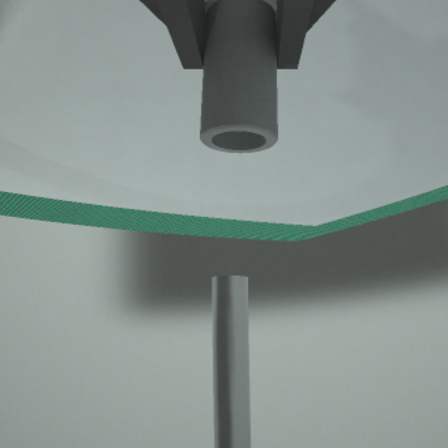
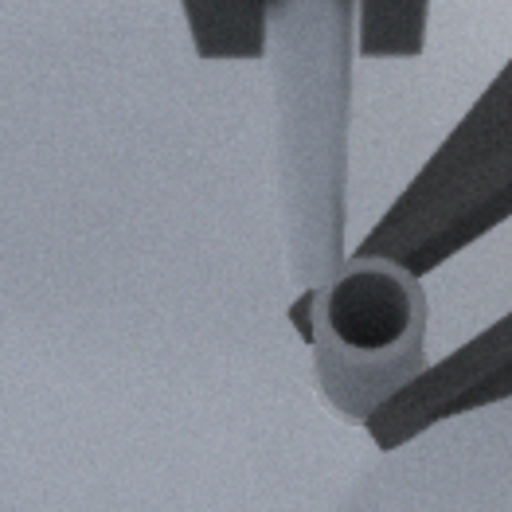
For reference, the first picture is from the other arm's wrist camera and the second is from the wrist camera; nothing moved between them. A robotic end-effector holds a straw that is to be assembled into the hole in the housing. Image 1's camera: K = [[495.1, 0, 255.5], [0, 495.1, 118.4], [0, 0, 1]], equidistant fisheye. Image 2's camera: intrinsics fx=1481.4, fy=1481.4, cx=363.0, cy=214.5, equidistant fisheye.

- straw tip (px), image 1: x=230, y=277
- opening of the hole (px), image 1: x=238, y=141
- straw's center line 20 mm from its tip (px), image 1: x=231, y=373
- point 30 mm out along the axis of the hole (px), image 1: x=237, y=288
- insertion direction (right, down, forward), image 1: [0.00, -0.92, 0.39]
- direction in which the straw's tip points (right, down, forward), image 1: [-0.02, -0.91, 0.41]
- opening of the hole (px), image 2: x=369, y=309
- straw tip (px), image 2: x=312, y=260
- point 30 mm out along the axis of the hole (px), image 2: x=369, y=232
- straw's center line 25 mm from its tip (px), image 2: x=311, y=180
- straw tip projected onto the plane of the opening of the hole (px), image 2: x=319, y=327
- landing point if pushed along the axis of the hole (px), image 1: x=231, y=152
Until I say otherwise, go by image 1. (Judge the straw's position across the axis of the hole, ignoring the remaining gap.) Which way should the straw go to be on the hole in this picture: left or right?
right
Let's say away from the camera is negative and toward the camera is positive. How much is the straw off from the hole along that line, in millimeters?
-7.2 mm
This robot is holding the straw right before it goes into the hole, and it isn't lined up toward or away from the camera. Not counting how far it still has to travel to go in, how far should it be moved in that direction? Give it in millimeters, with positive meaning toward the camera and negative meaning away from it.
+7.2 mm
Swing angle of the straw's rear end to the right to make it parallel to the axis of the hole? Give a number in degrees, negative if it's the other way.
-1
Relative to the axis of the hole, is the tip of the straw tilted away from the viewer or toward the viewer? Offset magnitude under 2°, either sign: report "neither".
neither
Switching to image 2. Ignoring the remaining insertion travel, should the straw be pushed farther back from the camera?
Yes.
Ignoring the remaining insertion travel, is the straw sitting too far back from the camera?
No.
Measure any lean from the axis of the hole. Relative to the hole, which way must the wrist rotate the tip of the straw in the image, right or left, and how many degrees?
Right, 2 degrees
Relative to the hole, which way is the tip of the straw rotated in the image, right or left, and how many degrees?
Left, 2 degrees
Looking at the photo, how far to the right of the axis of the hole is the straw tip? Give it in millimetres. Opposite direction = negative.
-7.0
